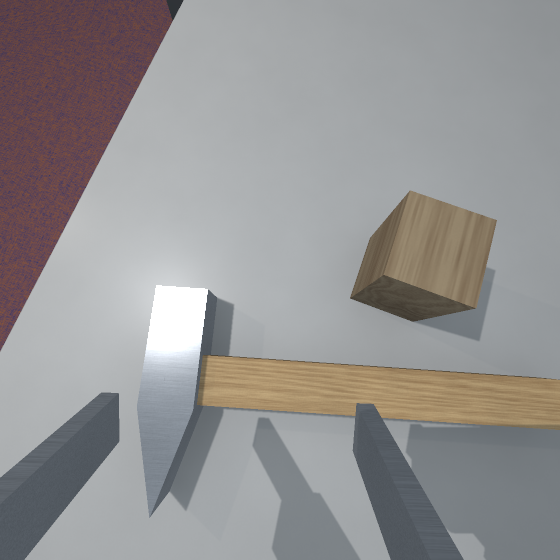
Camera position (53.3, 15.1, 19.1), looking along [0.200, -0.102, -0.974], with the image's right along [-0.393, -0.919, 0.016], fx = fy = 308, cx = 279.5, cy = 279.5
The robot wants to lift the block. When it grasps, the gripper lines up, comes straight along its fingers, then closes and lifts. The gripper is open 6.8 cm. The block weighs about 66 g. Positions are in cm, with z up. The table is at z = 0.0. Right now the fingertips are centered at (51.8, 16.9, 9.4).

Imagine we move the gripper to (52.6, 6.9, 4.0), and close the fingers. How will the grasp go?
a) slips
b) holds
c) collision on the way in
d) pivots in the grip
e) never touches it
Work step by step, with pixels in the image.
Open fingertips: (364, 294) and (499, 300)
Their height above the table: 4.0 cm
Way in: clear.
The fingers overlap it by 2.3 cm from their tips.
Width at the pads: 4.2 cm
Once gripped, the pads press on it about 5° from head-on.
Weight: about 66 g
Center of mass: (411, 265)
The pads can hold that.
Answer: b

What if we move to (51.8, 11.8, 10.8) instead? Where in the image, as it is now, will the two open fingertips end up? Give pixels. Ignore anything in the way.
(284, 344) and (541, 355)

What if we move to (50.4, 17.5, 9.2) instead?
(118, 473) and (357, 482)

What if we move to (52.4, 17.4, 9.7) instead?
(90, 406) and (331, 416)
